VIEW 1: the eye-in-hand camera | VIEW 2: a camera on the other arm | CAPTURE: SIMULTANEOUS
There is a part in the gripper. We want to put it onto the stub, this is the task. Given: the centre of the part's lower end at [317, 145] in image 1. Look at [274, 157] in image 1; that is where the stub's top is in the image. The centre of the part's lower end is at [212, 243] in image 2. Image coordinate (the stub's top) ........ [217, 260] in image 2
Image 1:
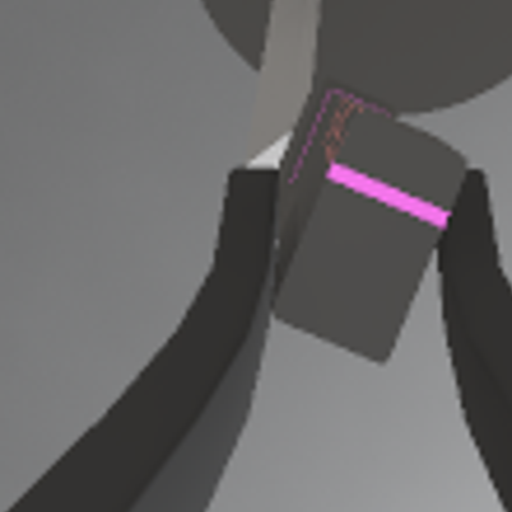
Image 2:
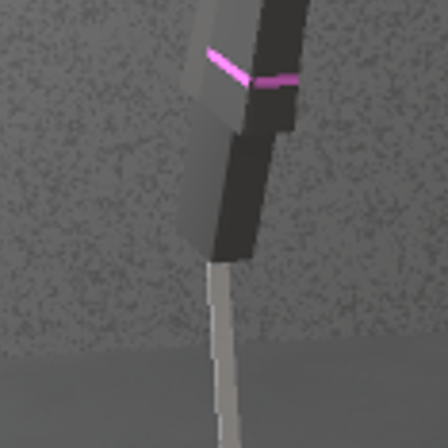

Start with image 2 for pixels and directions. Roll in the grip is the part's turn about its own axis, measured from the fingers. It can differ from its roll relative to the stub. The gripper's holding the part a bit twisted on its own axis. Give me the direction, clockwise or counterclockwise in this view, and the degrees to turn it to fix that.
Counterclockwise, 23°
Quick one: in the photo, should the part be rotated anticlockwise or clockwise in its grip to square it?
It should be rotated anticlockwise in its grip.
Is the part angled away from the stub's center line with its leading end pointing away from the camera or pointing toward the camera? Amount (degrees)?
Away, 17°
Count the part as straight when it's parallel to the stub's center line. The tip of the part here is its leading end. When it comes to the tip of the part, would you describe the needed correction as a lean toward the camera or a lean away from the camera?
Toward
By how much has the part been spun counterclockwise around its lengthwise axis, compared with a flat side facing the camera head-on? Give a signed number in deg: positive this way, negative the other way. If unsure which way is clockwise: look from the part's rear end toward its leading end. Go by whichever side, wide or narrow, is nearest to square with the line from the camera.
33
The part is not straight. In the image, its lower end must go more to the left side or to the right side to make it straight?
right
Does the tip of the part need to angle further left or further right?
Further right
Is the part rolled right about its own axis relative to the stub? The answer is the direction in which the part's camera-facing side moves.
Yes
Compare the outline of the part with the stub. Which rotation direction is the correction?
Clockwise
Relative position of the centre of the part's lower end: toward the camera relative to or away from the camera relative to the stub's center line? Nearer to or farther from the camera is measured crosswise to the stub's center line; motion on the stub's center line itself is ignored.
Toward
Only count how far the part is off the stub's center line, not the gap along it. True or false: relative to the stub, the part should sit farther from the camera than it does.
True
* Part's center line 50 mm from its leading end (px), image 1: [351, 203]
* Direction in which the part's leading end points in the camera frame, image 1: [-0.07, 0.07, 1.00]
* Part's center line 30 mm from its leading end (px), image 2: [246, 41]
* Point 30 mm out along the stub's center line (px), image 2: [203, 55]
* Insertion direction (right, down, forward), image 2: [0.07, 0.97, 0.23]
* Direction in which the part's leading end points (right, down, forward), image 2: [-0.14, 0.86, 0.50]
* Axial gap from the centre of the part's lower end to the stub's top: 4.0 mm
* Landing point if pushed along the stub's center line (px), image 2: [214, 270]
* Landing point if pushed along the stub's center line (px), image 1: [318, 131]
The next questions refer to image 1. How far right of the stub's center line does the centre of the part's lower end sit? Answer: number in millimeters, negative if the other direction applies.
5.2
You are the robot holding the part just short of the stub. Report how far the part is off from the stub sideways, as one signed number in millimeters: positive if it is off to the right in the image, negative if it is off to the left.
+5.2 mm
